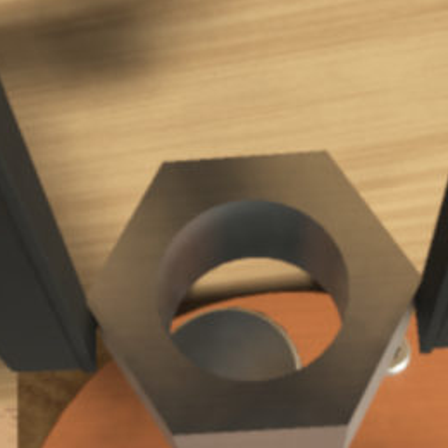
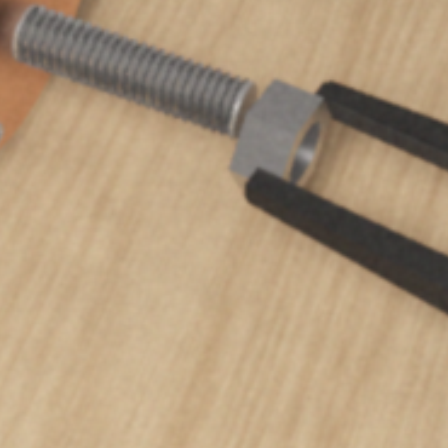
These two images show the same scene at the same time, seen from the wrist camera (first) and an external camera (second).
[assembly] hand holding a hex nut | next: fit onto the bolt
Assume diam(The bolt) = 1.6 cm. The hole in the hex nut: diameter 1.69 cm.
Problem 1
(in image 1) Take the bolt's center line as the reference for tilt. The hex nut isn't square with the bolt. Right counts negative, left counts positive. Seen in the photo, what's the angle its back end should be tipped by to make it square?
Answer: 4°

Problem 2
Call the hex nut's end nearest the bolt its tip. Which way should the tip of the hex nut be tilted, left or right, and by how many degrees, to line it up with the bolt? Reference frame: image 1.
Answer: Right, 4 degrees

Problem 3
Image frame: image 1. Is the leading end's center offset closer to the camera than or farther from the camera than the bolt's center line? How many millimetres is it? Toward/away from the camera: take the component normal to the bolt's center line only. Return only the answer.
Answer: 1.3 mm farther

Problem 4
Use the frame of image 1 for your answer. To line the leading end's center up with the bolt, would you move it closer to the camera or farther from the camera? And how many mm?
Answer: 1.3 mm closer
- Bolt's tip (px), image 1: (225, 377)
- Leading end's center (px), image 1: (256, 338)
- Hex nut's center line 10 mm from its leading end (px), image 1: (253, 302)
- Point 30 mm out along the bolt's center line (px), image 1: (179, 268)
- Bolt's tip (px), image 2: (245, 110)
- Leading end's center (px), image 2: (255, 132)
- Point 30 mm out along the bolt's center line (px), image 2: (358, 151)
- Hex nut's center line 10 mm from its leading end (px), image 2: (291, 148)
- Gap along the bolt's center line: 4.4 mm
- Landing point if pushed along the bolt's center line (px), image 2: (239, 127)
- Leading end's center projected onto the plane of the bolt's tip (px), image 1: (260, 351)

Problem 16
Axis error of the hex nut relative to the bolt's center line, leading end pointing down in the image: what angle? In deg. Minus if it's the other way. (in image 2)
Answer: -3
